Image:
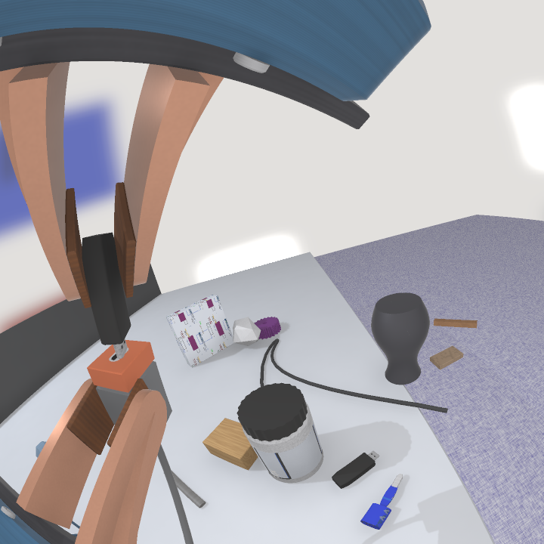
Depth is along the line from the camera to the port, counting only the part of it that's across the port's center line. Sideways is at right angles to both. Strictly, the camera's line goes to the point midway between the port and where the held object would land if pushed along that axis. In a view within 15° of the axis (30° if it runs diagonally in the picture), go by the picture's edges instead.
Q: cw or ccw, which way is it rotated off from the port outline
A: ccw
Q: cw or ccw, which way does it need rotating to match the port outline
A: cw
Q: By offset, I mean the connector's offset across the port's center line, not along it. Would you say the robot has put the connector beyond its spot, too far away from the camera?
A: No
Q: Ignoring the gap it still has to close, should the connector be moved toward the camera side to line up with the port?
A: No
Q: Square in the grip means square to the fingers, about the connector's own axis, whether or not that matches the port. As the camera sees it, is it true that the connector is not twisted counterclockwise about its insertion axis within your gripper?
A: Yes
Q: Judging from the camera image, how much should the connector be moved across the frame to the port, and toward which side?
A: 1 mm toward the left
